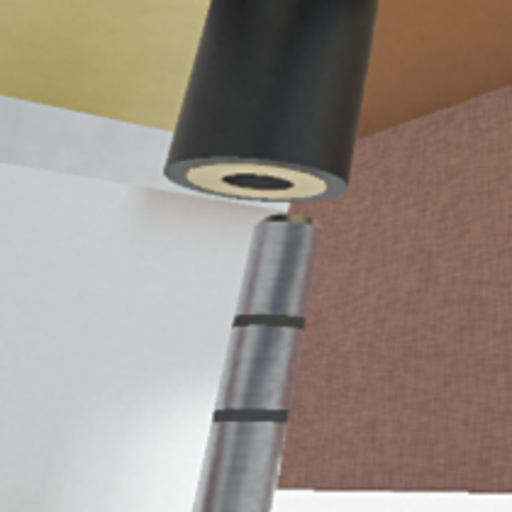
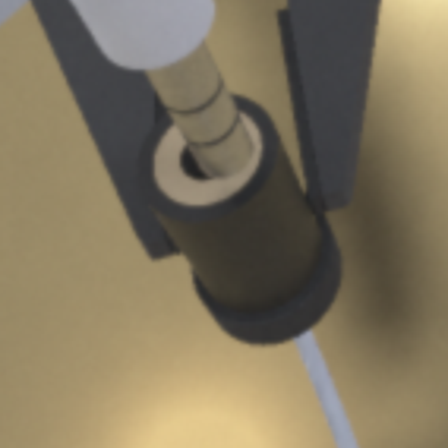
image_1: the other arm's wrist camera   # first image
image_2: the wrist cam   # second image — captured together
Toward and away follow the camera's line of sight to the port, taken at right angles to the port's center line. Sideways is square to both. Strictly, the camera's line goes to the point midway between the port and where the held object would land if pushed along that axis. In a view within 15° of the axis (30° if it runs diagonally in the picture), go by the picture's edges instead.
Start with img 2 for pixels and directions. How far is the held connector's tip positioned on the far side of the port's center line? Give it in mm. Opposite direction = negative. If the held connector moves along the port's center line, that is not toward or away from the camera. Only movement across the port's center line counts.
-3.3

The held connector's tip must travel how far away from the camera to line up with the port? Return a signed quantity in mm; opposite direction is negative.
3.3
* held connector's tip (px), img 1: (290, 218)
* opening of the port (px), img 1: (258, 182)
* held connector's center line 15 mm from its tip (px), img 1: (256, 391)
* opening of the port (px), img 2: (208, 154)
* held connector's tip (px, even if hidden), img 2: (228, 156)
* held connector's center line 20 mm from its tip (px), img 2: (183, 71)
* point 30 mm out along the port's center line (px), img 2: (134, 21)
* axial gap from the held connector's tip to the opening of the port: 2.9 mm
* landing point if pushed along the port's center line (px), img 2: (233, 167)
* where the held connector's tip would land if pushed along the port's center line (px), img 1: (296, 188)

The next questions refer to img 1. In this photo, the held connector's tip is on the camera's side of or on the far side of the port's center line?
far side

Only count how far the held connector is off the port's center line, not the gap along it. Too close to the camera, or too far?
Too far.

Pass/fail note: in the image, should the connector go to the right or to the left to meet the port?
To the left

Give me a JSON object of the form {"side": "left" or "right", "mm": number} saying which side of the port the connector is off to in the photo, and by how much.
{"side": "right", "mm": 3.6}
